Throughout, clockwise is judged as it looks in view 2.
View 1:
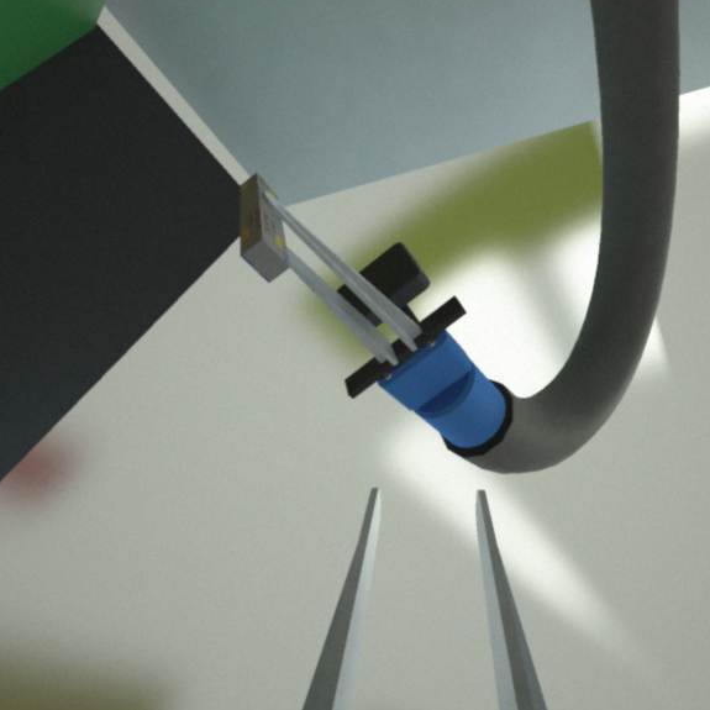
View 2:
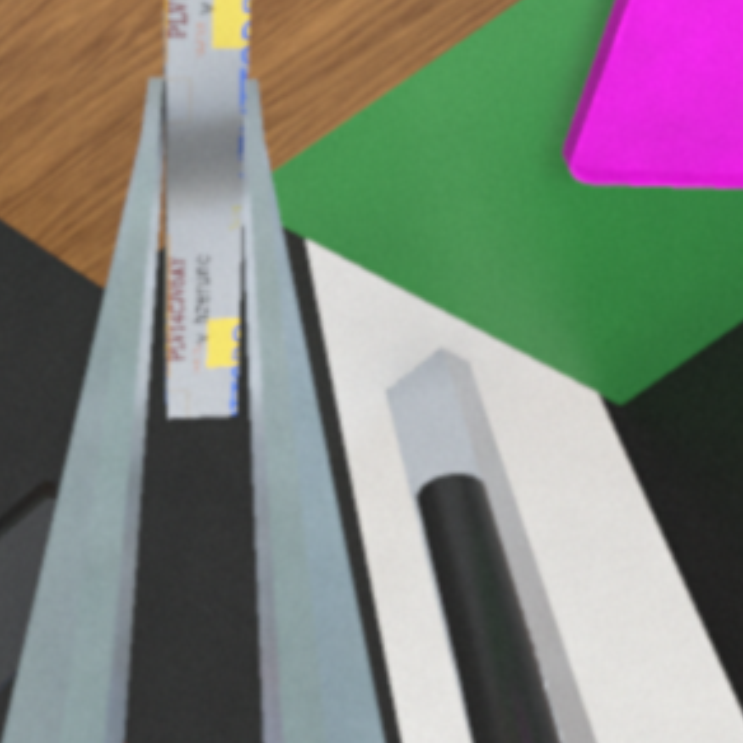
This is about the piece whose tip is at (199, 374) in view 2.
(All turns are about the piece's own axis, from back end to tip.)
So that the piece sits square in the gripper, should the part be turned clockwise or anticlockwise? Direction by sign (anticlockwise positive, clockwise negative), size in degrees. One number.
-4

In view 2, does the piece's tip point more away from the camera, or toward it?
Away
